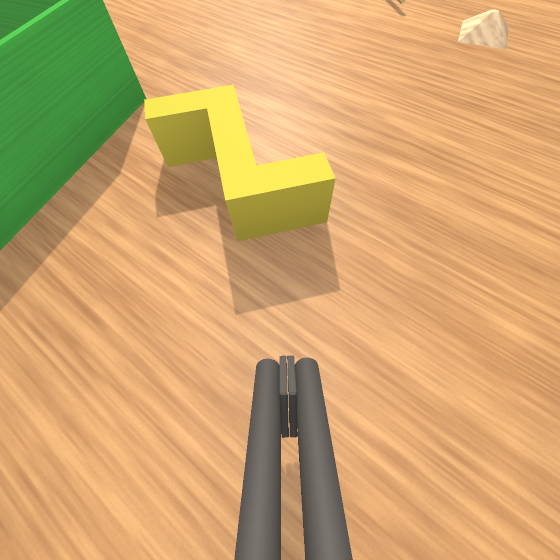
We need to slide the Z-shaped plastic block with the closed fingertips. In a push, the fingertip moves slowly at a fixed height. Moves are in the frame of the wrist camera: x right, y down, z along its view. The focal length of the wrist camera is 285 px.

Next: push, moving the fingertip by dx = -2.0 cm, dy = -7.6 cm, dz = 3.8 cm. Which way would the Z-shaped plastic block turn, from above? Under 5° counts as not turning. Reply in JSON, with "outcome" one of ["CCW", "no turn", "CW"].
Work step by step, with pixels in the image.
The push goes from [287, 376] to [244, 189].
In the image, it goes mostly up.
The center of mass is at [235, 160]. Projected to the push's height, it's at [232, 149].
The push's line passes through the center of mass.
Pushing up, through the center of mass, slides it with almost no turn.
Answer: {"outcome": "no turn"}

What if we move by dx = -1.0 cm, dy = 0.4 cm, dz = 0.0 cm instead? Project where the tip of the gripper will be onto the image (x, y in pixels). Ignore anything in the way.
[258, 387]

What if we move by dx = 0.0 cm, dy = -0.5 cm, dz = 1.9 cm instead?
[286, 347]

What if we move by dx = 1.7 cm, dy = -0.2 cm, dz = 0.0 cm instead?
[336, 371]

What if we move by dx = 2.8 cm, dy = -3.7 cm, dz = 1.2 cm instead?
[358, 269]
